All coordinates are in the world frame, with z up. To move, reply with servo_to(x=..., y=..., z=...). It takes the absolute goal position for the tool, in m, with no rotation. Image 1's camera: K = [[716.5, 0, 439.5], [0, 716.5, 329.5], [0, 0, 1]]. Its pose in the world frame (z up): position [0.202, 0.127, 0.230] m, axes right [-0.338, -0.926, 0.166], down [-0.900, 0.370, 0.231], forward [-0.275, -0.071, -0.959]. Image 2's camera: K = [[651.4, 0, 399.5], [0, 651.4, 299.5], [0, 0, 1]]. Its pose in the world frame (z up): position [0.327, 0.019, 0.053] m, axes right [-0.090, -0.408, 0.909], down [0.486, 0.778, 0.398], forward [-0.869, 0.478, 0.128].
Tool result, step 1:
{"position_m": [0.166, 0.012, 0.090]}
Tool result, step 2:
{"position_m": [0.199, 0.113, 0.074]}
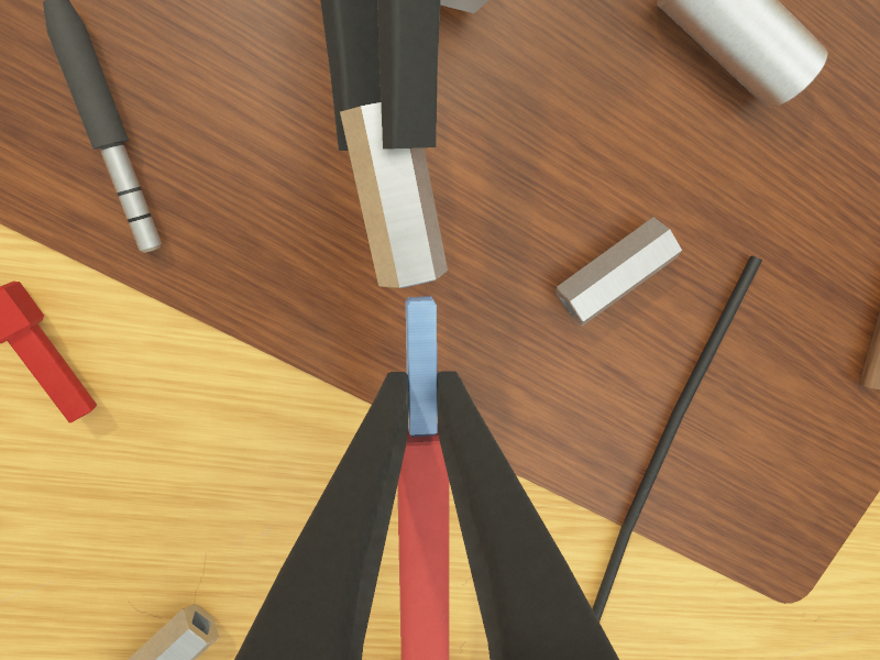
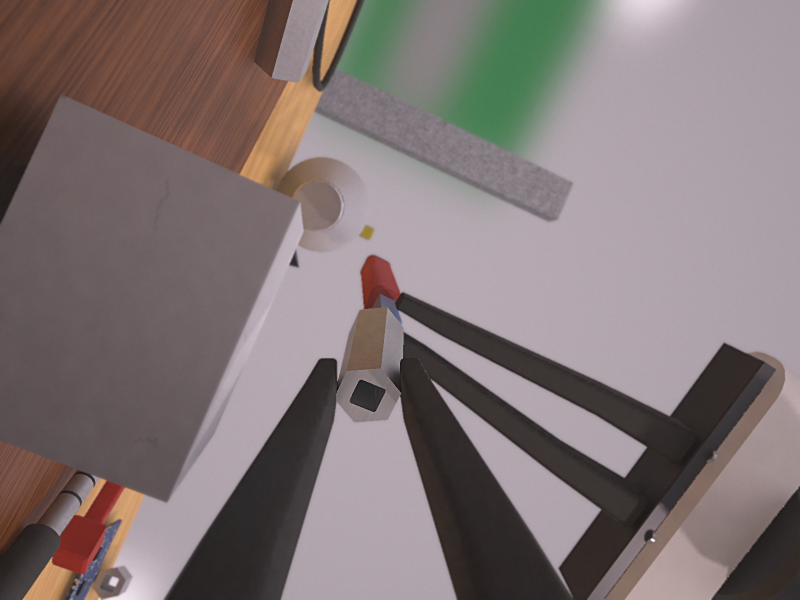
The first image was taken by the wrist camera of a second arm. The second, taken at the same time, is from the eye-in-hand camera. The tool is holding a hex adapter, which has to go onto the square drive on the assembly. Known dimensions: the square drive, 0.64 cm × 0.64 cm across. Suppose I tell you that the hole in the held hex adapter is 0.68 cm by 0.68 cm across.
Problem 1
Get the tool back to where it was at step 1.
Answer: servo_to(x=0.166, y=0.012, z=0.090)

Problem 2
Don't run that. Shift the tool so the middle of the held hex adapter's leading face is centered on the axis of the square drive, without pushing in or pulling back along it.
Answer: servo_to(x=0.199, y=0.112, z=0.078)

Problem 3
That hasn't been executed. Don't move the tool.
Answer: servo_to(x=0.199, y=0.113, z=0.074)
